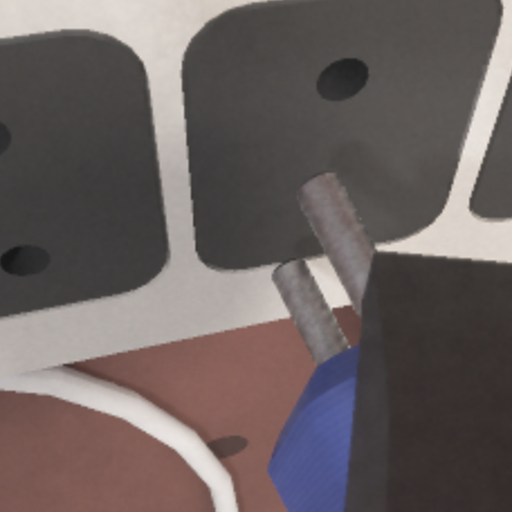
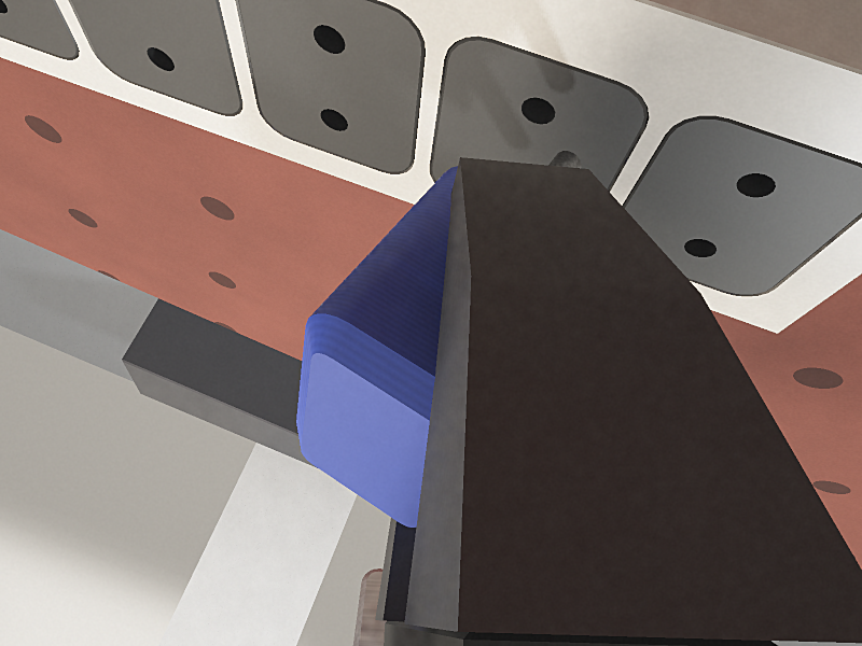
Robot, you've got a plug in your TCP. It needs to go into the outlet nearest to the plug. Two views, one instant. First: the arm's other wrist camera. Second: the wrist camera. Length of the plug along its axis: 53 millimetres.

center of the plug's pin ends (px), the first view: (299, 227)
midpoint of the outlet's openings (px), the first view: (334, 147)
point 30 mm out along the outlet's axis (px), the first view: (422, 384)
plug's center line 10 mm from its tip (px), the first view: (342, 311)
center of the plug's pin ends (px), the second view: (547, 205)
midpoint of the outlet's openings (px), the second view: (525, 149)
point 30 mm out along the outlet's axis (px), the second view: (469, 297)
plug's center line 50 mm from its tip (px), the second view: (381, 433)
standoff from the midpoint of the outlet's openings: 9 mm
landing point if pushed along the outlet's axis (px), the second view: (562, 162)
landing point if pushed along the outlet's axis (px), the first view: (275, 158)
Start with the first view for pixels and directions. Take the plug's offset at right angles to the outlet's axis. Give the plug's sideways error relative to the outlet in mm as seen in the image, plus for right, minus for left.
-6 mm
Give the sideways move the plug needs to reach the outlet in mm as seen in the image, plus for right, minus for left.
+6 mm
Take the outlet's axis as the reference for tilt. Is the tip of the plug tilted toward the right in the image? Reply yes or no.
no
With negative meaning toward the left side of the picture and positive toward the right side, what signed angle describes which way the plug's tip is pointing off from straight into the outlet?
-7.9°
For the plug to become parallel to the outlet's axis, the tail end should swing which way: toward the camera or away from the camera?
toward
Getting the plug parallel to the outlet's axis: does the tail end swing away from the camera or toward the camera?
toward
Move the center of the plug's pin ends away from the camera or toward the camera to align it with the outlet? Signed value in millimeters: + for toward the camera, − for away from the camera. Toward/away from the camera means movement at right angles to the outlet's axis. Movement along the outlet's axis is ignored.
-2
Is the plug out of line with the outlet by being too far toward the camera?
Yes
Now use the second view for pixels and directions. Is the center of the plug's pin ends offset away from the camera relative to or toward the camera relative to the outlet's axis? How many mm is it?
0 mm
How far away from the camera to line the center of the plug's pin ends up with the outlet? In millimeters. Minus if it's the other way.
0
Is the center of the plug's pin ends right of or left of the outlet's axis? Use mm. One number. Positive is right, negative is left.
7
